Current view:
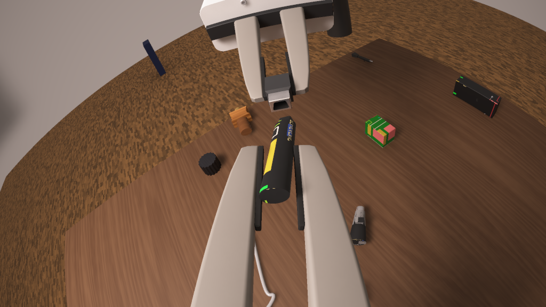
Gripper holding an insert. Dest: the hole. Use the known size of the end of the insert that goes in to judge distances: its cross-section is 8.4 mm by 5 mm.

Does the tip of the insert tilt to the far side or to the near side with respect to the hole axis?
far side
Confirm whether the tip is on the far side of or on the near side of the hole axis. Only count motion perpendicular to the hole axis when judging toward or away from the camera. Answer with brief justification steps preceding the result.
Tip at (286, 120), hole at (280, 105)
Gap along the axis ≈ 7.7 mm
Pushed straight in, it lands at (285, 111)
Its miss has a component of 6.4 px to the far side
Scale that way ≈ 1.4 px/mm
Offset = 6.4 / 1.4 = 4.6 mm
So: far side
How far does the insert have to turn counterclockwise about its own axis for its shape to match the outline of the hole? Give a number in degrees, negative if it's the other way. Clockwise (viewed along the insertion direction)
-7
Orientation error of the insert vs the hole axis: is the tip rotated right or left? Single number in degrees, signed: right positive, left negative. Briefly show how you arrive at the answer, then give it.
Tip at (286, 120)
50 mm back along its center line: (276, 184)
If it were straight, that would be at (294, 204)
The difference has a component of 16.2 px left
At about 2.61 px/mm, that's 16.2 / 2.61 = 6.2 mm
Its back end leans asin(6.2 / 50) = 7° that way, so its tip points right
So: 7
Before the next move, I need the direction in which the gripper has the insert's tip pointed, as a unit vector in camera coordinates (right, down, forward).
[0.12, -0.57, 0.81]
